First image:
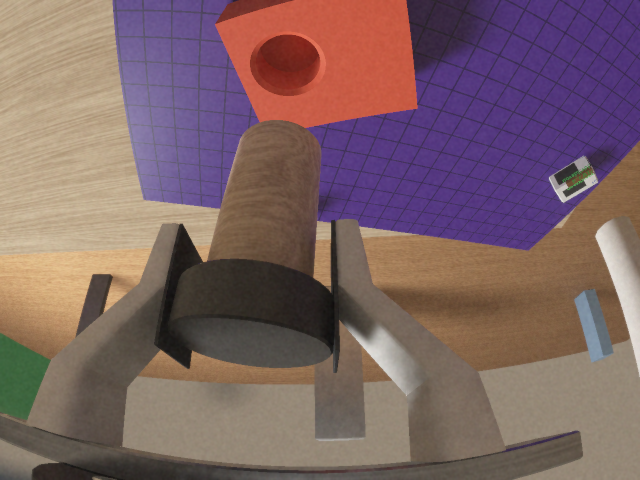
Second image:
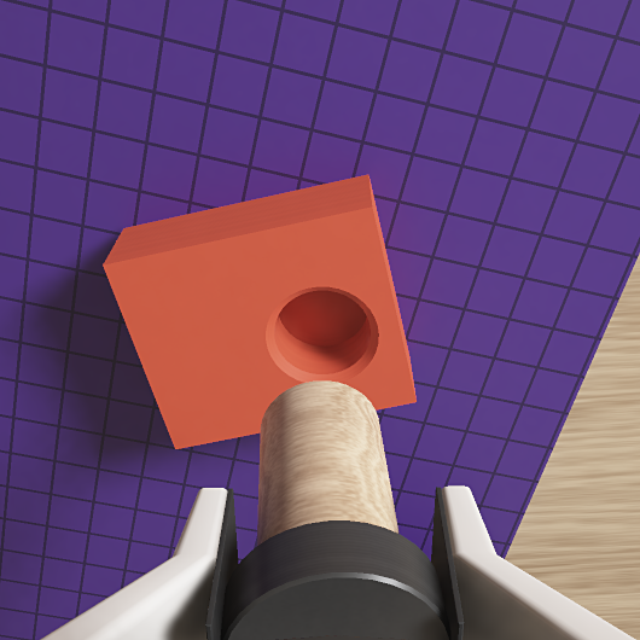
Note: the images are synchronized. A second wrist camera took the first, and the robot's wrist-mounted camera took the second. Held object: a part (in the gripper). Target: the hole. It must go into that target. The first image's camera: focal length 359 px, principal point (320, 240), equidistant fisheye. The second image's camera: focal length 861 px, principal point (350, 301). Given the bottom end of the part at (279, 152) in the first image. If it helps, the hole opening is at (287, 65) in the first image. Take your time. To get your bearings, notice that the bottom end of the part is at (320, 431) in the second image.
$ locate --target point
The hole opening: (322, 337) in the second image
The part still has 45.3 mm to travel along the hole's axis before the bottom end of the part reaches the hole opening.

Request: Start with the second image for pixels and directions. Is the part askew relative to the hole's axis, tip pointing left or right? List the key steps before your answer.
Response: Tip at (320, 431)
30 mm back along its center line: (327, 534)
If it were straight, that would be at (317, 535)
The difference has a component of 10.1 px right
At about 5.87 px/mm, that's 10.1 / 5.87 = 1.7 mm
Its back end leans asin(1.7 / 30) = 3° that way, so its tip points left
Answer: left

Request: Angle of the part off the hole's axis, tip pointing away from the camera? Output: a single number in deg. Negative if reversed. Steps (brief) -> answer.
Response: If it were straight, the part would be seen about 36° from end-on
It's seen about 36° from end-on
Its back end leans 36 - 36 = 0°
Answer: 0

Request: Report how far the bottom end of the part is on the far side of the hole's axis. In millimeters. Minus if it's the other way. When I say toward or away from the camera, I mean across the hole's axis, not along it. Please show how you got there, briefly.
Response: The second image: tip at (320, 431), hole at (322, 337)
The first image: tip at (279, 152), hole at (287, 65)
Let g be the gap along the axis, d the offset away from the second image's camera, and s the offset to the right in the second image
s ≈ 0.0 mm
In the second image it looks 18.8 mm out along the axis: 0.5 g + 0.87 d = 18.8
In the first image it looks 25.1 mm out along the axis: 0.48 g - 0.87 d + 0.13 s = 25.1
Solving: g = 44.8 mm, d = -4.1 mm
Answer: -4.1
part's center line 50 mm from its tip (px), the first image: (253, 319)
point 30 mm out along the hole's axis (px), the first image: (282, 110)
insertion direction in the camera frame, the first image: [-0.01, -0.83, 0.56]
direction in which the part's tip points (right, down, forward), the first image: [0.05, -0.83, 0.56]
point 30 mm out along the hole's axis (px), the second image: (320, 405)
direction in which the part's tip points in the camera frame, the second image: [-0.07, -0.46, 0.89]
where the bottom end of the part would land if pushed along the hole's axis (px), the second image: (322, 323)
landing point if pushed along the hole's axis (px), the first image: (288, 74)

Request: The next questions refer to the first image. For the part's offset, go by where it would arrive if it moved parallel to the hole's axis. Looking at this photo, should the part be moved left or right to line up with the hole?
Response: It should be moved left.

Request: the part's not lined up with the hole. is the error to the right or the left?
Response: to the right
